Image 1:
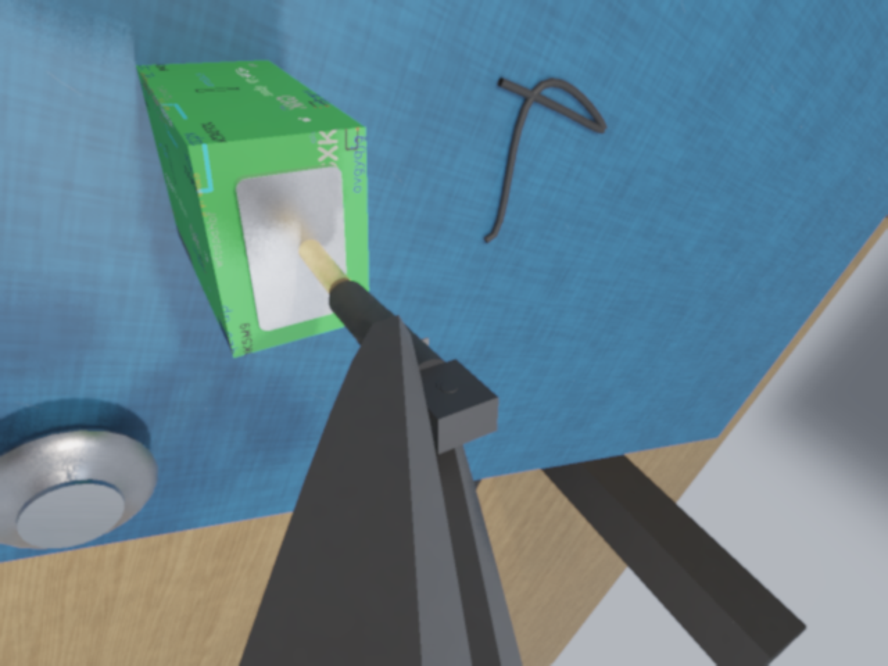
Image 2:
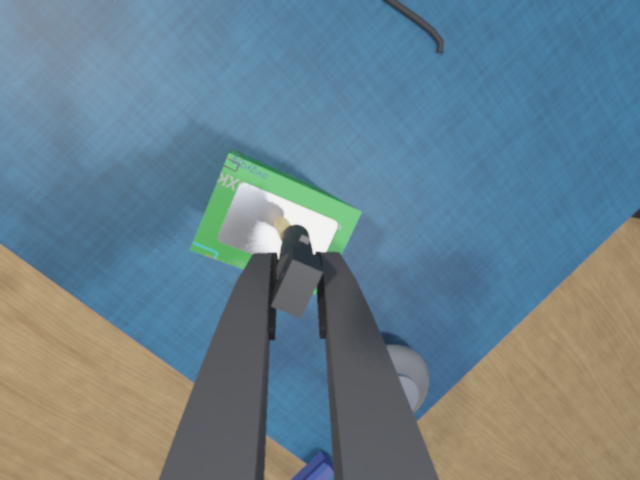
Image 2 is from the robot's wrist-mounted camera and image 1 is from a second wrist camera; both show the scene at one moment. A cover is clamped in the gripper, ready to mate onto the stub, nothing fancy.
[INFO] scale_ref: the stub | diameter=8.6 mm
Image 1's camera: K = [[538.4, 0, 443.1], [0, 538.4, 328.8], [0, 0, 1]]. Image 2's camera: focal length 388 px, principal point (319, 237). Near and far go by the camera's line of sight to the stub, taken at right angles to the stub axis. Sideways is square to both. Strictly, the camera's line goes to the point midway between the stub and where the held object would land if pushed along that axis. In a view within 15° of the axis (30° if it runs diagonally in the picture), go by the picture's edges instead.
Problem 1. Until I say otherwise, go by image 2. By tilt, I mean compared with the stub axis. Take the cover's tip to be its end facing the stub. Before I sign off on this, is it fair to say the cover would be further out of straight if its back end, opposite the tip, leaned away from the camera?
No

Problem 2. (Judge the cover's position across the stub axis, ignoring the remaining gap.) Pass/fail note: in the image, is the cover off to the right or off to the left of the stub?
Off to the right

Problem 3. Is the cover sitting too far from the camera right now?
Yes

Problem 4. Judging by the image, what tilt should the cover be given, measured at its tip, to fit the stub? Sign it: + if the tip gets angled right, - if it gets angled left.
-6.3°

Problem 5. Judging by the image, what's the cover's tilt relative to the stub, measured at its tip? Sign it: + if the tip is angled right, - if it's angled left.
6.3°

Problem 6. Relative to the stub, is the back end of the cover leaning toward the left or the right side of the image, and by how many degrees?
Toward the left side, 6.3 degrees
